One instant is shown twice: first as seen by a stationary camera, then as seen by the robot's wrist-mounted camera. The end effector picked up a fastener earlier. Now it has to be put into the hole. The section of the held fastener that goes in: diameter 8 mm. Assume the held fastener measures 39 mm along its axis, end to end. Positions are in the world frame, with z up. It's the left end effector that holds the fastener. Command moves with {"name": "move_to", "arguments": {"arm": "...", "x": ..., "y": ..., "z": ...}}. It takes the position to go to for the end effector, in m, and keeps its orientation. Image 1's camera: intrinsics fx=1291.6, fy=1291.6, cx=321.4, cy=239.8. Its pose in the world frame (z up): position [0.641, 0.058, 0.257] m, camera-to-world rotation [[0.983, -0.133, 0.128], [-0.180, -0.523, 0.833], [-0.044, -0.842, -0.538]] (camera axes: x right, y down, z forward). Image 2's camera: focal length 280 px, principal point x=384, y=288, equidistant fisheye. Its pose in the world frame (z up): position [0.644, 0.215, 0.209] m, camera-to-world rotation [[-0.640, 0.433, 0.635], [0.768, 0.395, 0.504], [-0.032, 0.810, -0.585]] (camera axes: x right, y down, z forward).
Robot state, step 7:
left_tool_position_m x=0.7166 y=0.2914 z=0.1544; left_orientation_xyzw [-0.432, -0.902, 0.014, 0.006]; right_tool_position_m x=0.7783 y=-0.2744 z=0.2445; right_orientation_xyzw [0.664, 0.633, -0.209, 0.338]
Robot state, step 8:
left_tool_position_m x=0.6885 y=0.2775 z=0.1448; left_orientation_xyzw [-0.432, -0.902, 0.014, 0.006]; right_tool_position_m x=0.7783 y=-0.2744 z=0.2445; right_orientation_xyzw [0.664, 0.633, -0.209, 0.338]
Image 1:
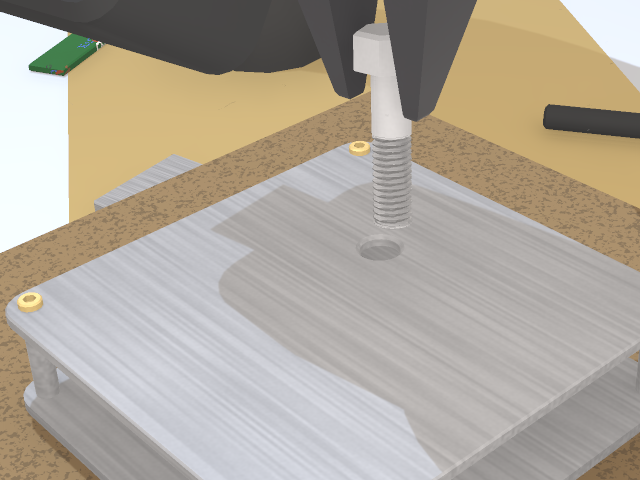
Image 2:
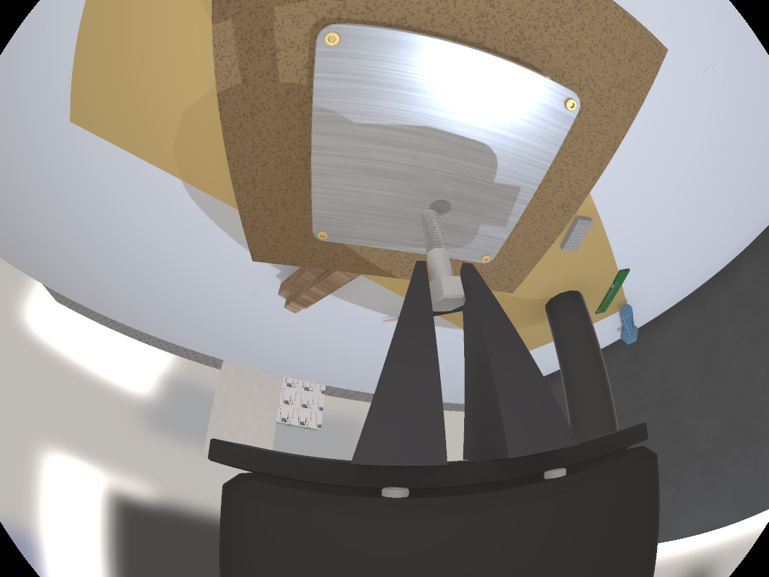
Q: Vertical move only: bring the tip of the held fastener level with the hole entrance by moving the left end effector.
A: {"name": "move_to", "arguments": {"arm": "left", "x": 0.6885, "y": 0.2775, "z": 0.1343}}
